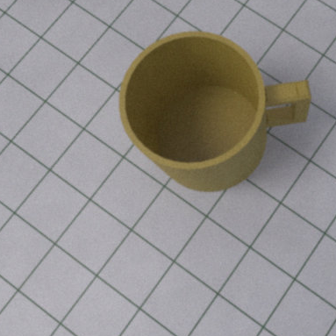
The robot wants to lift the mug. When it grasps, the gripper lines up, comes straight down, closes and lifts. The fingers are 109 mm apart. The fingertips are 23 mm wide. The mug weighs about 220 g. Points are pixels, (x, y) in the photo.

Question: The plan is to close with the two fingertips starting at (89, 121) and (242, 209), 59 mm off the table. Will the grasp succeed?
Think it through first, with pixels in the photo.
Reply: Way in: clear.
The fingers overlap it by 23 mm from their tips.
They meet a corner or a slope.
That's too steep for friction to hold.
Answer: No.
